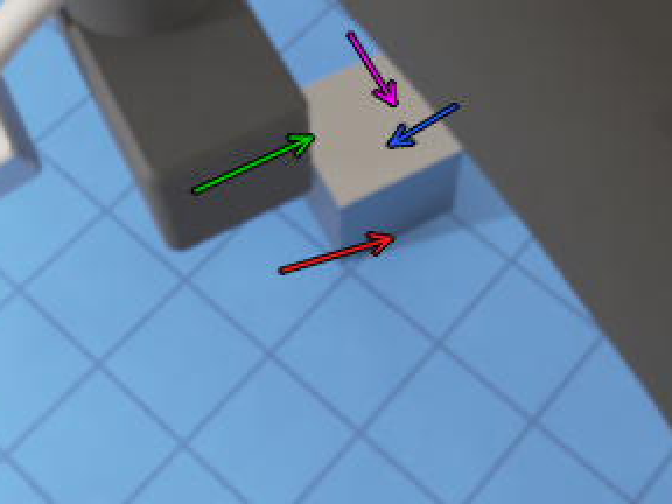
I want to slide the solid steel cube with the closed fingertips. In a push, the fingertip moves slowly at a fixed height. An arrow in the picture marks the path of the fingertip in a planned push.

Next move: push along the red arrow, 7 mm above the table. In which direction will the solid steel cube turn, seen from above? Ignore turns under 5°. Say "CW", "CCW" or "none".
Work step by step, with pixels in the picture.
The push goes from (281, 271) to (390, 238).
In the picture, it goes mostly right.
The center of mass is at (368, 156). Projected to the push's height, it's at (367, 179).
The push's line passes below the center of mass.
Pushing right, below the center of mass, turns it counterclockwise.
Answer: CCW
